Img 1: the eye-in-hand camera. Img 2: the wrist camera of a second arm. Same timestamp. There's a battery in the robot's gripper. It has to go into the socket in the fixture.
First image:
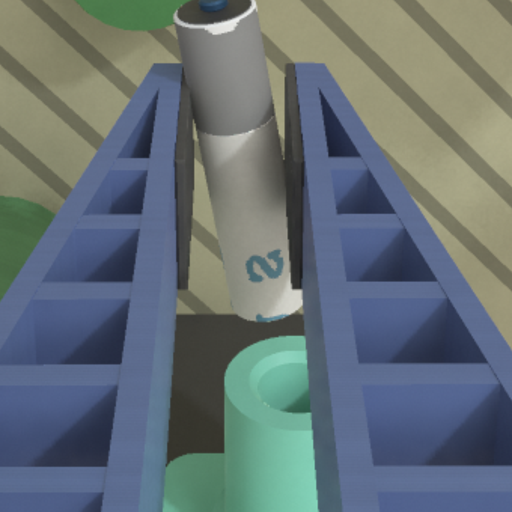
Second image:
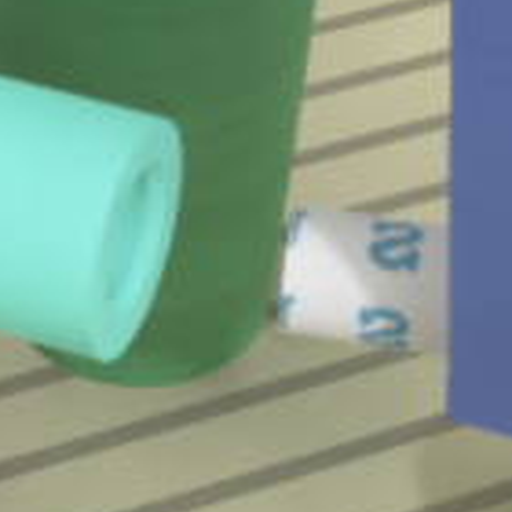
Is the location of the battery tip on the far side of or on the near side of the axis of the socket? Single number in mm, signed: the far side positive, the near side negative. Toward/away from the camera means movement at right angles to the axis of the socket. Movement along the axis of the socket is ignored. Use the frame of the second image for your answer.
4.4
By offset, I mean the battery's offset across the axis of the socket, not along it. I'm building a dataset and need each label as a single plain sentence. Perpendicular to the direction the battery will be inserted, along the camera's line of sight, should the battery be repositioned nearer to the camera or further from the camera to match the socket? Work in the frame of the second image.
It should be repositioned nearer to the camera.
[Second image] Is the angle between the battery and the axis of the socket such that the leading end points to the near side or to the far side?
Near side
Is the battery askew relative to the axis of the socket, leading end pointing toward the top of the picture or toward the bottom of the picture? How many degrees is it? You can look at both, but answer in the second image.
7° down
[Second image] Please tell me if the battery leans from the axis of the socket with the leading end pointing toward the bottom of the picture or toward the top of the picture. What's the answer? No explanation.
Down
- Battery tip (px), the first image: (269, 299)
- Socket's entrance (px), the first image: (297, 380)
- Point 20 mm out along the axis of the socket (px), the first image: (299, 256)
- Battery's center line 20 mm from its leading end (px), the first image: (245, 173)
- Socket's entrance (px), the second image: (137, 240)
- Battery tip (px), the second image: (286, 267)
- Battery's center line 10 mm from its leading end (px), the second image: (408, 285)
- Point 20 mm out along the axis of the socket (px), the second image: (372, 303)
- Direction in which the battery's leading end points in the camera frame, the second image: [-0.98, -0.14, 0.12]
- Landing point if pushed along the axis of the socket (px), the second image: (154, 232)
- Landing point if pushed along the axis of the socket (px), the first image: (268, 369)
